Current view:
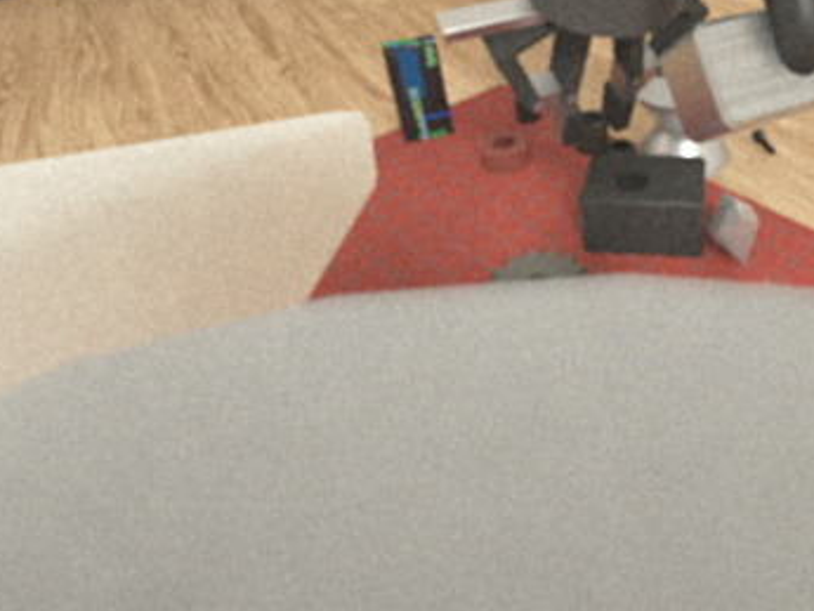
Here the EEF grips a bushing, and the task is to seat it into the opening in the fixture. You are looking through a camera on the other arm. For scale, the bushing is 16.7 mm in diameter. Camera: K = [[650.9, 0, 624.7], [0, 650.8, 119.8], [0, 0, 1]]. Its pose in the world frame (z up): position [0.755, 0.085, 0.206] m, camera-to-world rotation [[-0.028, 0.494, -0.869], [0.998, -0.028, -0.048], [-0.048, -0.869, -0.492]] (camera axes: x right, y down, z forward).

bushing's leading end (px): (592, 146)
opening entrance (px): (631, 180)
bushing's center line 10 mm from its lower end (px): (591, 128)
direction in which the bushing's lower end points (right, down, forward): [0.05, 0.87, 0.49]
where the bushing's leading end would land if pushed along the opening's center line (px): (594, 166)
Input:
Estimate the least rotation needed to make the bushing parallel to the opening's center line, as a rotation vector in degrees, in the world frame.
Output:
[0, 0, 0]
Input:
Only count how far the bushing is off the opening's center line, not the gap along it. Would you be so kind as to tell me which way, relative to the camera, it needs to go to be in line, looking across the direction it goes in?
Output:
Toward the camera
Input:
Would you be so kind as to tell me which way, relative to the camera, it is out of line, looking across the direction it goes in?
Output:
Away from the camera
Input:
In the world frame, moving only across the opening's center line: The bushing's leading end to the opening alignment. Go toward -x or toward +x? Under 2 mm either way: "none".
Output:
+x
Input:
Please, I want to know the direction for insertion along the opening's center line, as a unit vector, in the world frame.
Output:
[0.00, 0.00, -1.00]
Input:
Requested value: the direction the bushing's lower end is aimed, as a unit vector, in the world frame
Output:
[0.00, 0.00, -1.00]
